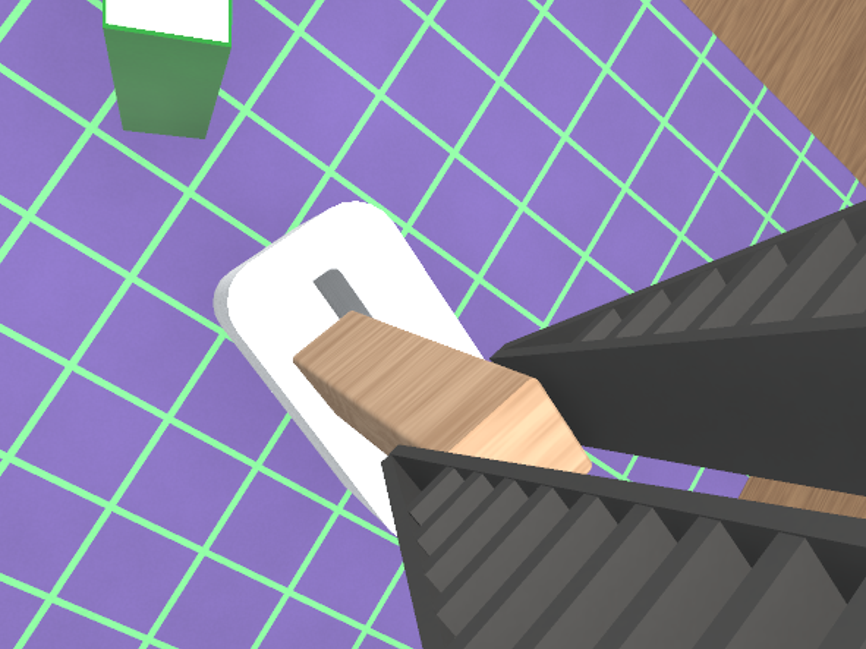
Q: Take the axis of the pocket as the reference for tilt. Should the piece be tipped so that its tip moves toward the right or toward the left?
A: Its tip should move toward the right.
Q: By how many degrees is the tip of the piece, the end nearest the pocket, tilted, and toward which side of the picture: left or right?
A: 4.4° to the left
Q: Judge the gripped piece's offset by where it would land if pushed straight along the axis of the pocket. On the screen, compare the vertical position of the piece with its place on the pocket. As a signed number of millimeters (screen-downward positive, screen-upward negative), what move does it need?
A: -8.7 mm
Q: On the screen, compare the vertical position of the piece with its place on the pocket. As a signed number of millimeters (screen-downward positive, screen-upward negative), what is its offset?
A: +8.7 mm
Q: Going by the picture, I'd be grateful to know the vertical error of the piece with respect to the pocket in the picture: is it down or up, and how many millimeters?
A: Down, 8.7 mm
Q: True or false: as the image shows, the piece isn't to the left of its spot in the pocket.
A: True
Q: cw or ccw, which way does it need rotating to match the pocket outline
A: cw
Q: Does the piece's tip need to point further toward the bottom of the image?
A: Yes
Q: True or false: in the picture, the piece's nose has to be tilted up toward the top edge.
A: False
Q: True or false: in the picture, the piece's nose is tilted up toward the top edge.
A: True
